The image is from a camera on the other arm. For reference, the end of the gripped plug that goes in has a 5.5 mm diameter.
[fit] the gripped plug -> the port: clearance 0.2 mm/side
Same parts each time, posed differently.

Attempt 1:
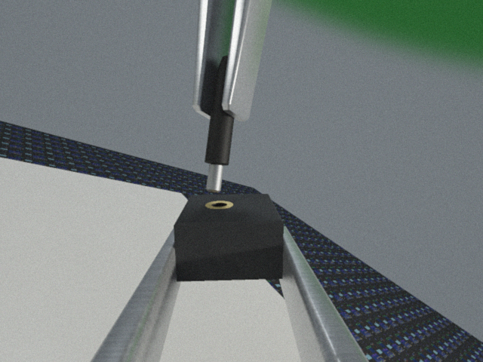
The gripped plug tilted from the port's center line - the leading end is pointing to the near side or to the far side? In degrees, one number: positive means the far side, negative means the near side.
-15

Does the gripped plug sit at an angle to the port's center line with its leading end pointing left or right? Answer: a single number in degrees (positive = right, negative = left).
-9

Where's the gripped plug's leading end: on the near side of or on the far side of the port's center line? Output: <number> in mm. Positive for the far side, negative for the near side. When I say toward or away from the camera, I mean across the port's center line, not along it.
3

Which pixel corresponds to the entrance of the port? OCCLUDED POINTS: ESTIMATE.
(219, 204)

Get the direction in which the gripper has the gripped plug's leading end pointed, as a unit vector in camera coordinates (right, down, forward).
[-0.12, 0.99, -0.08]

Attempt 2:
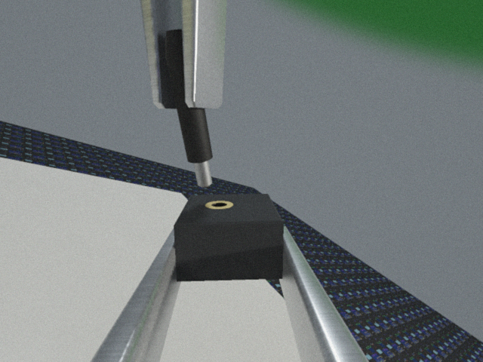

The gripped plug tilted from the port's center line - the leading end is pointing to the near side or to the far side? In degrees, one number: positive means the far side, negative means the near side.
13

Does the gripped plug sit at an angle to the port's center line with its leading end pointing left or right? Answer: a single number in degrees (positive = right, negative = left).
8

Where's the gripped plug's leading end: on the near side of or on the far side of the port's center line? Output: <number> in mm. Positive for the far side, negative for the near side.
4

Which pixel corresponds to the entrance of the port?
(219, 204)

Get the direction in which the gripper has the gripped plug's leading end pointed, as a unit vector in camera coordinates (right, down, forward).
[0.12, 0.90, 0.42]

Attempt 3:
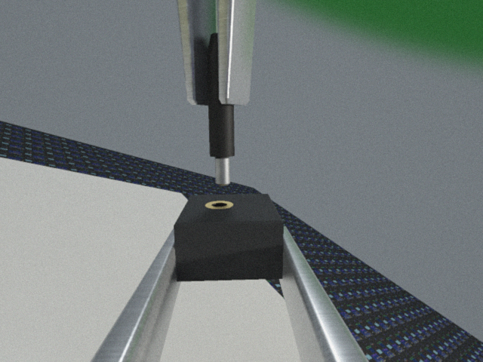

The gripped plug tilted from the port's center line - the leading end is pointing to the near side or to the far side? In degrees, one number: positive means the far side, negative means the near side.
0

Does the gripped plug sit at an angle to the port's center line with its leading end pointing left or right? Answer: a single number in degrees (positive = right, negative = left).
0

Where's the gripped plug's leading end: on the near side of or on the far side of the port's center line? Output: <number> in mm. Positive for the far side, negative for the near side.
3

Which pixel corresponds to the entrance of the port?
(219, 204)

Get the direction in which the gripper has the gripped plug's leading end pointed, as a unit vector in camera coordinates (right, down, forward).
[0.01, 0.98, 0.19]

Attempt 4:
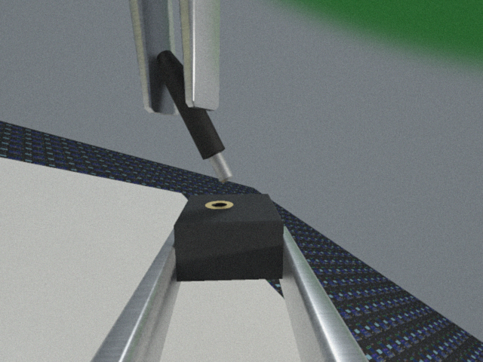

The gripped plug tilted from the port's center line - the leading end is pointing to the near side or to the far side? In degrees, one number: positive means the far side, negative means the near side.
-15

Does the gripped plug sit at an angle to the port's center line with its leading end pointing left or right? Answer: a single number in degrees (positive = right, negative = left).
25

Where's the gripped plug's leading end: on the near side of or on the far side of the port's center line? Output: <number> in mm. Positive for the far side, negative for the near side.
1

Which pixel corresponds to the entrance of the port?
(219, 204)

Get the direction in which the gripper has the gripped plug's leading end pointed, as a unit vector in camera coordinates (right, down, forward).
[0.45, 0.89, -0.03]

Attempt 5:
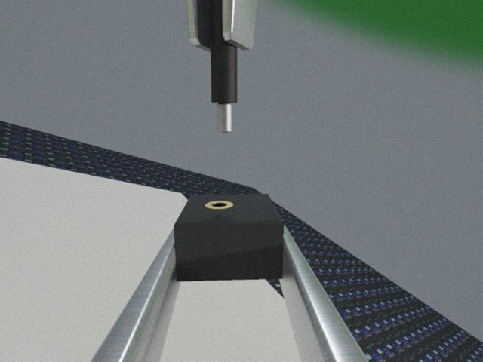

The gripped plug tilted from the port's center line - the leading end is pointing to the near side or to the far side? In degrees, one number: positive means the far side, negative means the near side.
1

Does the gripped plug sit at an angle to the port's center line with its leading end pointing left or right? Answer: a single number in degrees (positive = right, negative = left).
-1

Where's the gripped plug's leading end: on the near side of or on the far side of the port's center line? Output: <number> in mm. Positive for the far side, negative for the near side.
3

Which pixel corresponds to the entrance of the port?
(219, 204)

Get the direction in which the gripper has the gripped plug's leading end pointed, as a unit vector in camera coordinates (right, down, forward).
[0.00, 0.98, 0.21]

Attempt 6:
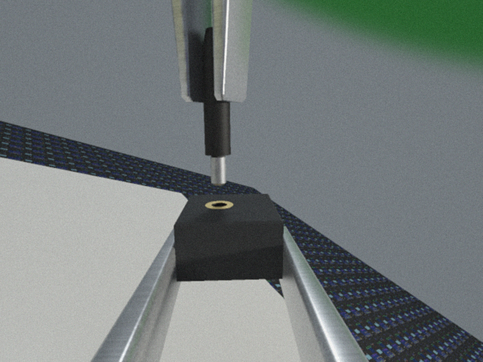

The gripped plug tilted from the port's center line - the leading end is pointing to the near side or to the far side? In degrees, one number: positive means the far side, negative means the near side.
0

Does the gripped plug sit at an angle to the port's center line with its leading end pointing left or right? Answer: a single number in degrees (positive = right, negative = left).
0

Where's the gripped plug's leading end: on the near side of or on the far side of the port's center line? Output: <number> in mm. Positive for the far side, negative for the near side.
0

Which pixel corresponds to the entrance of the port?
(219, 204)

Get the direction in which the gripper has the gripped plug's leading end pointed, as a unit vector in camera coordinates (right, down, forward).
[0.01, 0.98, 0.19]

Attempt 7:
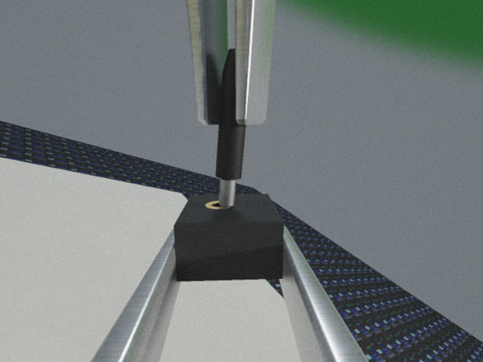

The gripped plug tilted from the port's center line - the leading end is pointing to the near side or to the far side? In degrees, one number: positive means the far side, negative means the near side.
3

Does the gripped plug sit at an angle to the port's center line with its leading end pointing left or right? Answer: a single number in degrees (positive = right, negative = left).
-5

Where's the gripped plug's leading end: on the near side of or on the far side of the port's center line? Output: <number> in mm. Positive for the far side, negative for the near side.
-3

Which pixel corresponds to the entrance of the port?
(219, 204)

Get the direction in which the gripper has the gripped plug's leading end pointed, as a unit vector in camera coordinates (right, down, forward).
[-0.09, 0.97, 0.23]
